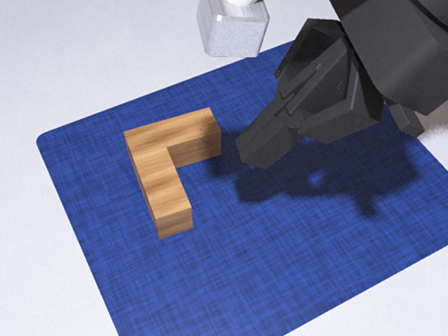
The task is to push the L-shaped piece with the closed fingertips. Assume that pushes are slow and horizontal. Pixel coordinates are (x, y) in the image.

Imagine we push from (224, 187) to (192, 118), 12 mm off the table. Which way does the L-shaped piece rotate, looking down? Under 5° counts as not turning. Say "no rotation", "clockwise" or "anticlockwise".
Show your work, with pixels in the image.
In the image, it goes mostly up.
The center of mass is at (169, 164).
The push's line passes right of the center of mass.
Pushing up, right of the center of mass, turns it counterclockwise.
Answer: anticlockwise
